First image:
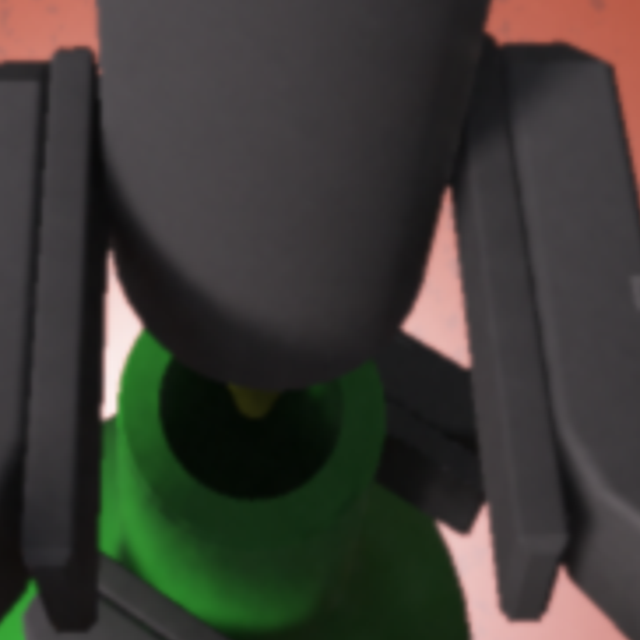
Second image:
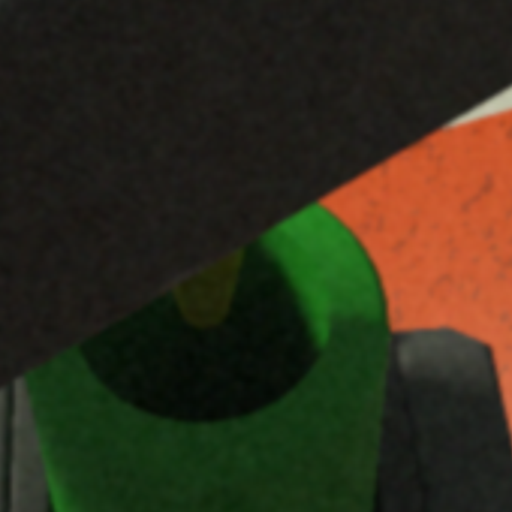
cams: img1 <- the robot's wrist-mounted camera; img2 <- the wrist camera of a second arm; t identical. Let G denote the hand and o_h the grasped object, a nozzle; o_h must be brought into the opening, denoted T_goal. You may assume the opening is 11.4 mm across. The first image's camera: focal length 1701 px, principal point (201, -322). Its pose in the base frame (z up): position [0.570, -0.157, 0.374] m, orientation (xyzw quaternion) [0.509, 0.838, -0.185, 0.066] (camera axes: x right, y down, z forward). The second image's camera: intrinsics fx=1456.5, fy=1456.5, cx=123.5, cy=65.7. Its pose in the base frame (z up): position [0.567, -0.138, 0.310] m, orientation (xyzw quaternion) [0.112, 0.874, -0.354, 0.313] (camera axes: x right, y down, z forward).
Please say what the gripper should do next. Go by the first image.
It's lined up and straight, so guide it straight in.
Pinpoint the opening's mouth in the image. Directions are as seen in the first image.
(250, 402)
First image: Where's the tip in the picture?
(254, 400)
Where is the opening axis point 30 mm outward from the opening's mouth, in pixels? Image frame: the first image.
(276, 160)
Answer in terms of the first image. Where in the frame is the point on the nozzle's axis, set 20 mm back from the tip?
(267, 252)
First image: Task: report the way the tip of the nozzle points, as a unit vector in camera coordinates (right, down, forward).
[-0.01, 0.69, 0.72]
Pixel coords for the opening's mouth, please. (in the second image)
(200, 308)
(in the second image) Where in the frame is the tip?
(204, 308)
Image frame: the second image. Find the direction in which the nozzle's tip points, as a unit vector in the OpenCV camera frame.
[0.08, 0.69, 0.72]
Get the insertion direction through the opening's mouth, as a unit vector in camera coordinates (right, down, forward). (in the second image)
[0.08, 0.69, 0.72]
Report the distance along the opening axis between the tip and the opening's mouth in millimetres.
0 mm
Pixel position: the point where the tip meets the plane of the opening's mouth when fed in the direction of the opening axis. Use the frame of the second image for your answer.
(204, 310)
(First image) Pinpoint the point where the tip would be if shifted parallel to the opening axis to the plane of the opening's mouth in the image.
(253, 401)
